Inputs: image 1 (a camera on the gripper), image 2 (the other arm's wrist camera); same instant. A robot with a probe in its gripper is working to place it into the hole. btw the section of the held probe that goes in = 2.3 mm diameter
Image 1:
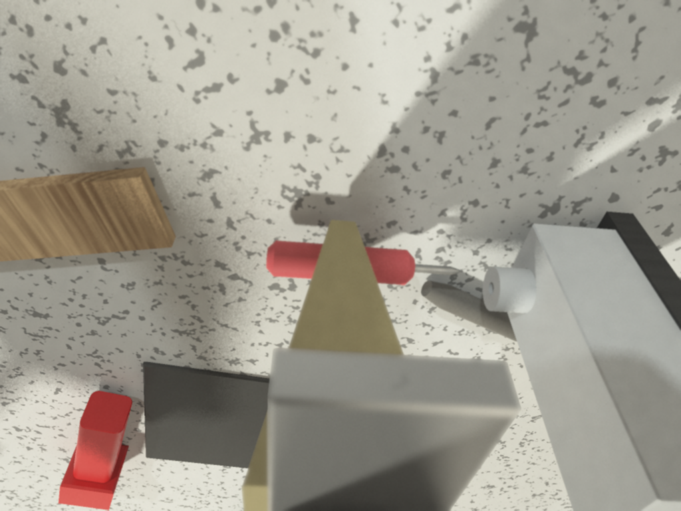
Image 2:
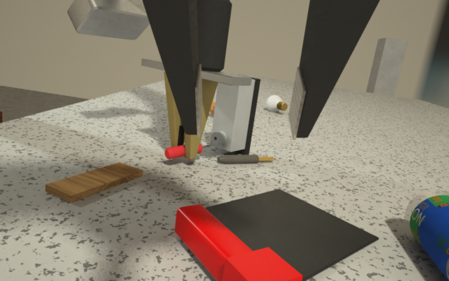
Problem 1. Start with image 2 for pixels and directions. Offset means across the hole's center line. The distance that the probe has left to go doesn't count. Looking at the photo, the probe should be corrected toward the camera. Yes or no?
Yes
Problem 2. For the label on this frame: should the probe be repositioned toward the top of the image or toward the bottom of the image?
Top
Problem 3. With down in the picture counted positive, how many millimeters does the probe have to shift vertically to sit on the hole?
-5.8 mm
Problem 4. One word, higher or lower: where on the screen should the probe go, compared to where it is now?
higher
